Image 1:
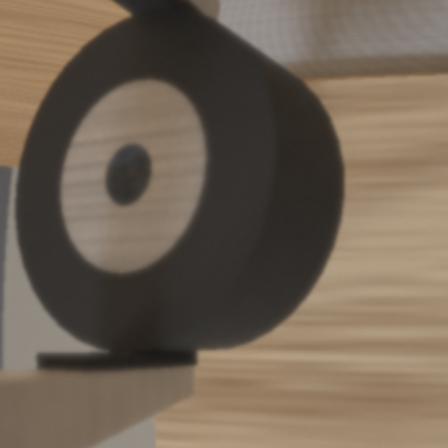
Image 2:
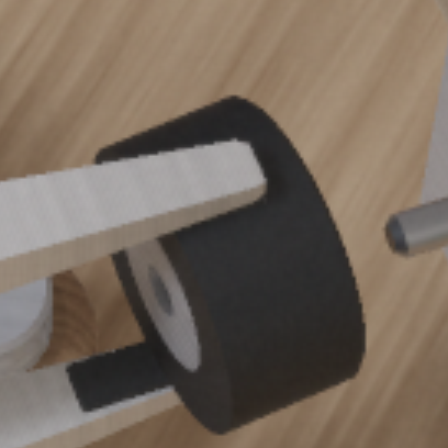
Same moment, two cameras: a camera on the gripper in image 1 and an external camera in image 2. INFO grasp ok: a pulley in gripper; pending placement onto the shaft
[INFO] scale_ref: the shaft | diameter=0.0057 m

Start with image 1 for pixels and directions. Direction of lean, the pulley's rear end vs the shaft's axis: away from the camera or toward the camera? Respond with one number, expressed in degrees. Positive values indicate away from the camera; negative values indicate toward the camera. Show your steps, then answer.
Leading end at (215, 201)
10 mm back along its center line: (171, 187)
If it were straight, that would be at (178, 186)
The difference has a component of 7.0 px away from the camera
At about 7.0 px/mm, that's 7.0 / 7.0 = 1.0 mm
Its rear end leans asin(1.0 / 10) = 6° that way, so its leading end points toward the camera
So: 6
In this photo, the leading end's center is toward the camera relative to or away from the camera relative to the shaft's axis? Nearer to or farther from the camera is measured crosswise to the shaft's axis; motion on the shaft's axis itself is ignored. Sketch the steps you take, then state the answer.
Image 1: leading end at (215, 201), shaft at (199, 251)
Image 2: leading end at (293, 235), shaft at (390, 239)
Let g be the gap along the axis, d the offset away from image 1's camera, and s the offset downward in image 1
s ≈ -7.0 mm
In image 1 it looks -0.6 mm out along the axis: 0.48 g + 0.87 d + 0.06 s = -0.6
In image 2 it looks 11.1 mm out along the axis: 0.96 g - 0.05 d - 0.26 s = 11.1
Solving: g = 9.4 mm, d = -5.4 mm
So: Toward
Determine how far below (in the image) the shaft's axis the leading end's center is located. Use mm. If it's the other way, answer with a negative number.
-7.0
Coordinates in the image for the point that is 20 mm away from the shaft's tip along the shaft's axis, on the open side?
(122, 233)
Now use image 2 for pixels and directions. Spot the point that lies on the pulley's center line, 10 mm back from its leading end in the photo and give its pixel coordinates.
(221, 265)
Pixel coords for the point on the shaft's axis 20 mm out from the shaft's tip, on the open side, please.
(235, 287)
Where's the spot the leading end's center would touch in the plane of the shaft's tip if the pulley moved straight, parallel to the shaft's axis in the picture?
(363, 213)
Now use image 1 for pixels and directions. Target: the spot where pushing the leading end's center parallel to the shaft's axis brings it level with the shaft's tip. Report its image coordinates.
(245, 212)
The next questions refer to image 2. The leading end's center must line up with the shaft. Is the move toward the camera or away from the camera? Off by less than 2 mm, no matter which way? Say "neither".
Toward
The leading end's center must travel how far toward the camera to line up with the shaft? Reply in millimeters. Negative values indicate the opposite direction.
8.0
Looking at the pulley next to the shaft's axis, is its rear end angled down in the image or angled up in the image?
Down
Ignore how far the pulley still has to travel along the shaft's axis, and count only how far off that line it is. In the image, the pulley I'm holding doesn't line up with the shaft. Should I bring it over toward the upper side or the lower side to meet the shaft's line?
lower
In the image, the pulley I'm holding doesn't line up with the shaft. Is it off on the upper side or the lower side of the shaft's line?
upper
